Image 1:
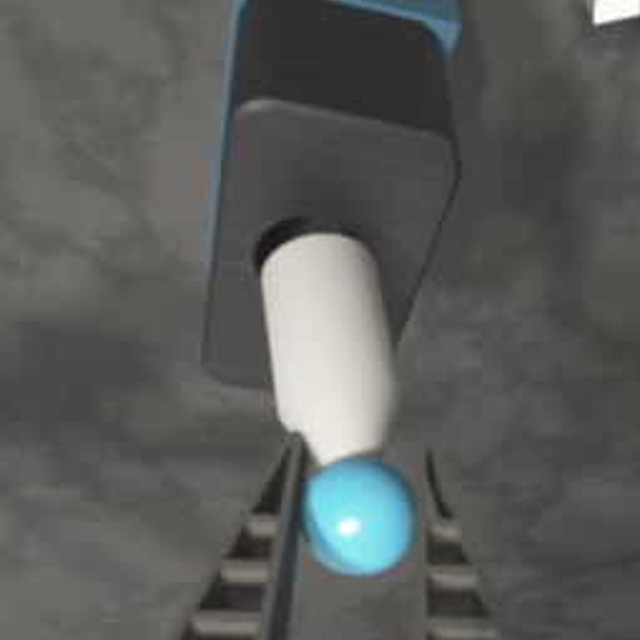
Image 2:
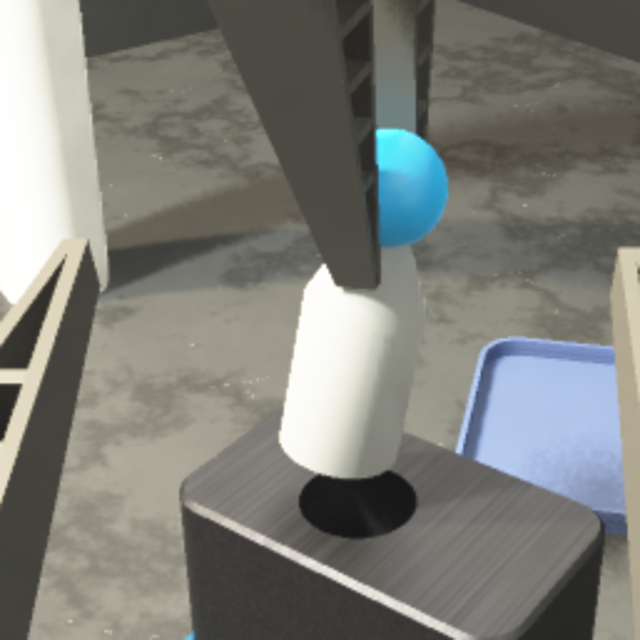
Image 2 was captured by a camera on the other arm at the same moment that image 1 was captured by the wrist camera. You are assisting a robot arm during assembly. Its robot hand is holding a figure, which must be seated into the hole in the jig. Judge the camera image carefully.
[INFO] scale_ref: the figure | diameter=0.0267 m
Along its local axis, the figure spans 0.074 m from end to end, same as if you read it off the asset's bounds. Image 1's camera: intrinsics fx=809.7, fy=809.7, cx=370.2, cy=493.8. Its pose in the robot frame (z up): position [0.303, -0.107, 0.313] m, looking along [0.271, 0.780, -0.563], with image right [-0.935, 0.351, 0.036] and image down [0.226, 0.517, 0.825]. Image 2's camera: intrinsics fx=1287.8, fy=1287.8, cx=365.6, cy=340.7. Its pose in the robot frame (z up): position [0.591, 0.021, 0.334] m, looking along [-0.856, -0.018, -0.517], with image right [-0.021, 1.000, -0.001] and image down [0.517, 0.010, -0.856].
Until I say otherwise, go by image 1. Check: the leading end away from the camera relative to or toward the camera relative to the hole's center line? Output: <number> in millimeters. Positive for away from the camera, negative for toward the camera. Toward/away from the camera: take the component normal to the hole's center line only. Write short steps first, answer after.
Image 1: leading end at [318, 274], hole at [308, 262]
Image 2: leading end at [338, 446], hole at [358, 500]
Let g be the gap along the axis, d the offset away from image 1's camera, and s the offset to the right in image 1
s ≈ 2.5 mm
In image 1 it looks 2.6 mm out along the axis: 0.64 g + 0.77 d - 0.01 s = 2.6
In image 2 it looks 12.1 mm out along the axis: 0.79 g - 0.27 d + 0.56 s = 12.1
Solving: g = 11.5 mm, d = -6.1 mm
=> -6.1

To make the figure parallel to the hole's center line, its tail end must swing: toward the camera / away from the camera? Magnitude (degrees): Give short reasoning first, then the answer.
Leading end at [318, 274]
50 mm back along its center line: [349, 460]
If it were straight, that would be at [318, 443]
The difference has a component of 20.0 px away from the camera
At about 3.0 px/mm, that's 20.0 / 3.0 = 6.7 mm
Its tail end leans asin(6.7 / 50) = 8° that way, so its leading end points toward the camera
=> 8 deg toward

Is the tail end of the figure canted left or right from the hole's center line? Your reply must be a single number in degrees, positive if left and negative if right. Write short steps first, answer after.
Leading end at [318, 274]
50 mm back along its center line: [349, 460]
If it were straight, that would be at [318, 443]
The difference has a component of 32.0 px right
At about 4.93 px/mm, that's 32.0 / 4.93 = 6.5 mm
Its tail end leans asin(6.5 / 50) = 7° that way, so its leading end points left
=> -7
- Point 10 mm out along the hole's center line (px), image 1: [307, 289]
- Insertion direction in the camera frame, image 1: [-0.04, -0.83, 0.56]
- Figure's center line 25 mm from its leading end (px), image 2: [357, 349]
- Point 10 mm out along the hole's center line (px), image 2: [357, 464]
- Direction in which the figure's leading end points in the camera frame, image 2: [-0.18, 0.87, 0.46]
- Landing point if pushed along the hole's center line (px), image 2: [338, 487]
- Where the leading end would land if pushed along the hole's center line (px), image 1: [318, 242]

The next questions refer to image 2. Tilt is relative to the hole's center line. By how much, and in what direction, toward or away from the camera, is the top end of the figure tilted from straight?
3° away from the camera

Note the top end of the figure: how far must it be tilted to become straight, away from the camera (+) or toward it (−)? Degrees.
-3°
